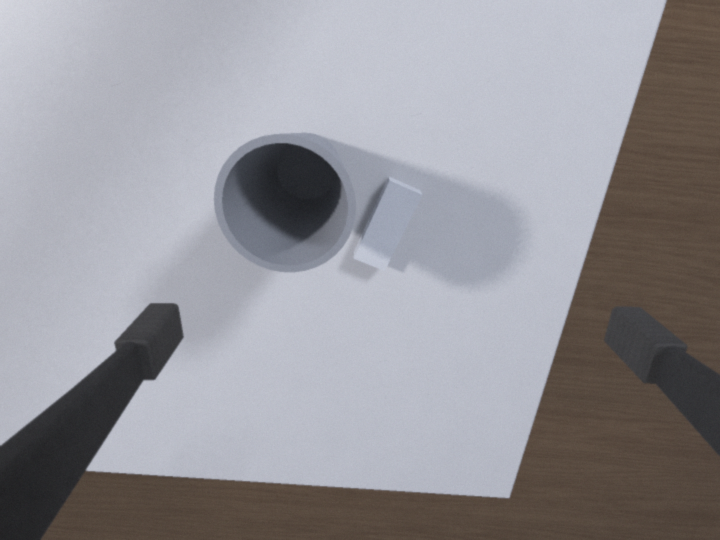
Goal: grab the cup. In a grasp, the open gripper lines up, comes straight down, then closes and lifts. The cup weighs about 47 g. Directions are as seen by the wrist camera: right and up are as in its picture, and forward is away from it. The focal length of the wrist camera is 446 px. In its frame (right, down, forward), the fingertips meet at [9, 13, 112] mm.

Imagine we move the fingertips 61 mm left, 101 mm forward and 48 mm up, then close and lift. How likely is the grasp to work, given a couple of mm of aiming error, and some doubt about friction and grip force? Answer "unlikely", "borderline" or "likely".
likely

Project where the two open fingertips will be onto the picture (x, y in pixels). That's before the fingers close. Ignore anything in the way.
[138, 196] and [362, 198]

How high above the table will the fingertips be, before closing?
64 mm

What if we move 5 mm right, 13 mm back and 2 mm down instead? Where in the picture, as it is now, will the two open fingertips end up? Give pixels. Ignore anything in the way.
[183, 338] and [662, 342]

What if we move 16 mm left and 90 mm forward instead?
[225, 298] and [461, 300]

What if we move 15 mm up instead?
[182, 259] and [606, 263]

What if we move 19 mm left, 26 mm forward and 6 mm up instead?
[152, 292] and [498, 295]

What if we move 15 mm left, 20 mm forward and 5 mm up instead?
[157, 294] and [519, 297]
